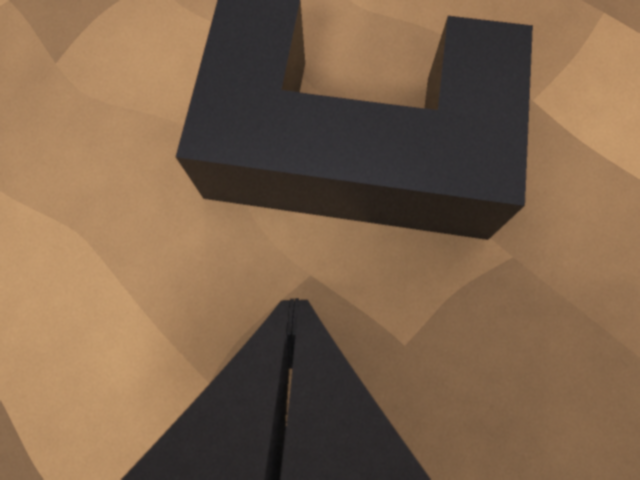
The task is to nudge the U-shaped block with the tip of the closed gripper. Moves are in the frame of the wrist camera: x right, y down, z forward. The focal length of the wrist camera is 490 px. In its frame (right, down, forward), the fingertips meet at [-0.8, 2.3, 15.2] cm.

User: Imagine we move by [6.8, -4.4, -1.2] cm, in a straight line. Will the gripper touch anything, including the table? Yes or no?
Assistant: Yes

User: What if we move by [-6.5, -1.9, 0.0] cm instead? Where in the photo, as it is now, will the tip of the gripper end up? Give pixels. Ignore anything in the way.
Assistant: [87, 252]

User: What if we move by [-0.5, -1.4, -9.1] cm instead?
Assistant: [220, 314]

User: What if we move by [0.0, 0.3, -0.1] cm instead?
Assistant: [295, 326]

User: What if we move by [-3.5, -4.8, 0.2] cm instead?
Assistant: [185, 160]

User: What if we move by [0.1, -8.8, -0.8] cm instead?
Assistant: [298, 20]
